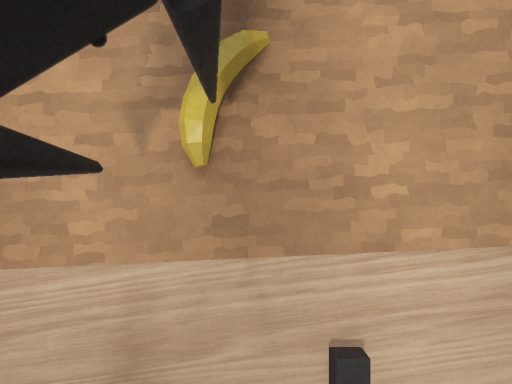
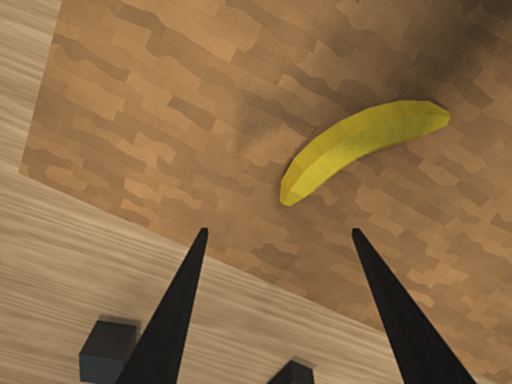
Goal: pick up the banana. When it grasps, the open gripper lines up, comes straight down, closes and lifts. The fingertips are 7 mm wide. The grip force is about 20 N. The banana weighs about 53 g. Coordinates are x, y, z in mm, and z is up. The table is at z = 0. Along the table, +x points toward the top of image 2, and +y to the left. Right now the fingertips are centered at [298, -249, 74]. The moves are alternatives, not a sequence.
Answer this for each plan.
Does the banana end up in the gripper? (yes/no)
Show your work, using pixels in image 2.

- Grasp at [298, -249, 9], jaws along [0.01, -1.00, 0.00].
Open fingertips: [220, 180] and [330, 181]
Their height above the table: 9 mm
Way in: clear.
The fingers overlap it by 15 mm from their tips.
They meet a corner or a slope.
That's too steep for friction to hold.
Answer: no

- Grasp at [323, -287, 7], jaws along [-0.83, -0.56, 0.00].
Open fingertips: [302, 98] and [358, 189]
Their height above the table: 7 mm
Way in: clear.
The fingers overlap it by 19 mm from their tips.
Width at the pads: 29 mm
Once gripped, the pads press on it head-on.
Weight: about 53 g
Center of mass: [352, 146], 12 mm horizontally from the middle of where it's gripped
The pads can hold that.
Answer: yes

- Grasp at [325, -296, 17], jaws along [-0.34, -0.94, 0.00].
Open fingertips: [293, 128] and [401, 168]
Their height above the table: 17 mm
Way in: clear.
The fingers overlap it by 9 mm from their tips.
They meet a corner or a slope.
That's too steep for friction to hold.
Answer: no

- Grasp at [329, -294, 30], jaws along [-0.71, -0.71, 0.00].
Open fingertips: [308, 104] and [388, 190]
Their height above the table: 30 mm
Way in: clear.
Between the pads: nothing. They close 4 mm short of it.
Answer: no

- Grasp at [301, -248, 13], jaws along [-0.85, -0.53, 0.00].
Open fingertips: [244, 133] and [302, 220]
Their height above the table: 13 mm
Way in: clear.
The fingers overlap it by 4 mm from their tips.
They meet a corner or a slope.
That's too steep for friction to hold.
Answer: no

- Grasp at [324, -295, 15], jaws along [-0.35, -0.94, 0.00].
Open fingertips: [291, 129] and [398, 169]
Their height above the table: 15 mm
Way in: clear.
The fingers overlap it by 11 mm from their tips.
They meet a corner or a slope.
That's too steep for friction to hold.
Answer: no

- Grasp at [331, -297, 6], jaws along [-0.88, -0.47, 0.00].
Open fingertips: [324, 81] and [367, 181]
Their height above the table: 6 mm
Way in: clear.
The fingers overlap it by 20 mm from their tips.
Width at the pads: 29 mm
Once gripped, the pads press on it head-on.
Weight: about 53 g
Center of mass: [352, 146], 5 mm horizontally from the middle of where it's gripped
The pads can hold that.
Answer: yes

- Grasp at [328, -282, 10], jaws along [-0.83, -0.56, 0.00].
Open fingertips: [295, 92] and [353, 185]
Their height above the table: 10 mm
Way in: clear.
The fingers overlap it by 16 mm from their tips.
Width at the pads: 29 mm
Once gripped, the pads press on it head-on.
Weight: about 53 g
Center of mass: [352, 146], 14 mm horizontally from the middle of where it's gripped
The pads can hold that.
Answer: yes
